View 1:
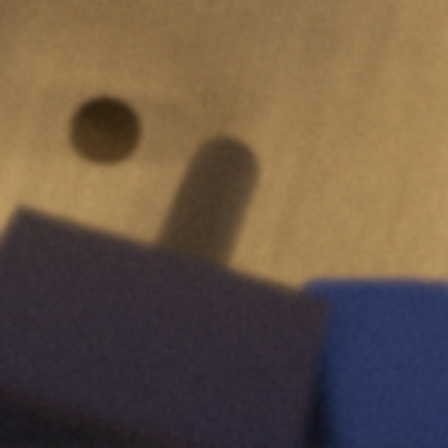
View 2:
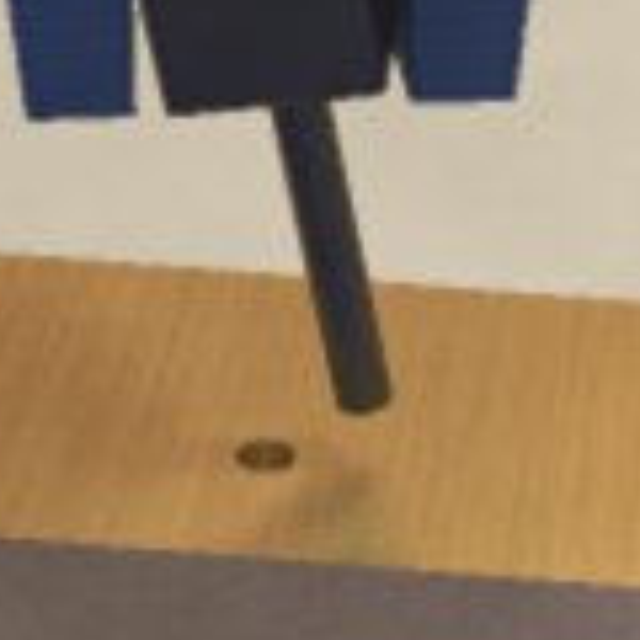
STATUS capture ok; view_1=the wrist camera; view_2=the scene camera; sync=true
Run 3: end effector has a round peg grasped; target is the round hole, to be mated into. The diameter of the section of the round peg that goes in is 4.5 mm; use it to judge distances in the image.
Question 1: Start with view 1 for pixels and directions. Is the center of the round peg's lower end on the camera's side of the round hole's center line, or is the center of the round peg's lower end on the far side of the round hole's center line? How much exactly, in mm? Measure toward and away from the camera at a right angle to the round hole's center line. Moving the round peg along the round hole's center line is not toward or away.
1.3 mm to the far side
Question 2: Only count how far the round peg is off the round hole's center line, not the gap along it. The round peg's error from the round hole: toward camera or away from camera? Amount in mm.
Away from camera, 1.3 mm.
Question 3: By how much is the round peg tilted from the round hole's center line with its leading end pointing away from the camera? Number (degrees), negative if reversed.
0
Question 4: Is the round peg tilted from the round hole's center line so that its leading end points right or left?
right
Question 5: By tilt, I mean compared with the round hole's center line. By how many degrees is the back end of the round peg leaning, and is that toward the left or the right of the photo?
11°, toward the left.
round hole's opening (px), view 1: (105, 131)
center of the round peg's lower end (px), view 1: (224, 170)
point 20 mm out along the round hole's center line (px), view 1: (104, 253)
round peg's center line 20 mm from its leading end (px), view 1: (171, 306)
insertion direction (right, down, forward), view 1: [-0.01, -0.20, 0.98]
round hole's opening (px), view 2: (265, 456)
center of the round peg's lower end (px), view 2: (364, 398)
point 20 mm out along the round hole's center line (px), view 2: (264, 225)
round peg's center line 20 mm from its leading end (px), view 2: (314, 172)
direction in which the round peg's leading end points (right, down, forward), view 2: [0.14, 0.78, 0.61]
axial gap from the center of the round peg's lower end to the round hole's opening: 5.1 mm
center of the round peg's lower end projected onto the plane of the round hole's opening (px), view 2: (363, 455)
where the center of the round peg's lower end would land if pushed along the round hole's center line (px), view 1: (220, 142)
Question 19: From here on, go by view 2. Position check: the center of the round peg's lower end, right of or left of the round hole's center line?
right
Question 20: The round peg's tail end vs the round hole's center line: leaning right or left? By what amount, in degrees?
11° left
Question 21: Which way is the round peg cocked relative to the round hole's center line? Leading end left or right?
right
